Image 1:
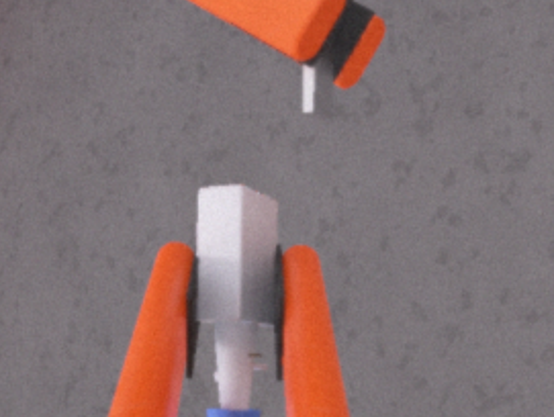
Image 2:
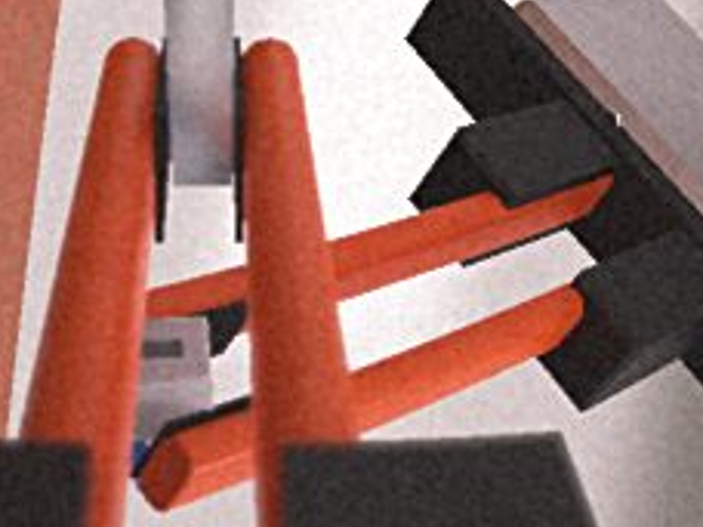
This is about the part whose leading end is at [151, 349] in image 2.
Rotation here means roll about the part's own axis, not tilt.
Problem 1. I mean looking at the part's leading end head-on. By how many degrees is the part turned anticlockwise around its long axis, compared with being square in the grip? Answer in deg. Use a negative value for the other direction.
-28
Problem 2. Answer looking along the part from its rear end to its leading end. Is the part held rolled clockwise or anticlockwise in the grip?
anticlockwise
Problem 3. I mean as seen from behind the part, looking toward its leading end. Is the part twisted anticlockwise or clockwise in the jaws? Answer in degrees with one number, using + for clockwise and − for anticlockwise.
-28
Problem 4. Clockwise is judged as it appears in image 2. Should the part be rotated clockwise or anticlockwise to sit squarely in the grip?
anticlockwise
